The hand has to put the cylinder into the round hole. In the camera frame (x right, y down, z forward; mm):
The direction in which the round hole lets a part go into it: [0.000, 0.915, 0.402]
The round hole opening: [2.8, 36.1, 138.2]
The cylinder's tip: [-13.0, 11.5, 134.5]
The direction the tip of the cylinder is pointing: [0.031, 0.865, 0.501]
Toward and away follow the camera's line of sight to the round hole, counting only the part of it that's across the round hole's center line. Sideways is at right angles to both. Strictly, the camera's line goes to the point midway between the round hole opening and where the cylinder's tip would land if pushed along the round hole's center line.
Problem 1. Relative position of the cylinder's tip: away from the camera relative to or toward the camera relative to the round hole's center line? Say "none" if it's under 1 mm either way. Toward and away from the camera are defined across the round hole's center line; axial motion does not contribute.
Away

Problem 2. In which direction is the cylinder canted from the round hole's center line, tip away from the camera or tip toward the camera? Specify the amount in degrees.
Away, 6 degrees

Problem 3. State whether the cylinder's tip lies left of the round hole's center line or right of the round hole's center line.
Left

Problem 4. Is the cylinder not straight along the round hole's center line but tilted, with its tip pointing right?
Yes
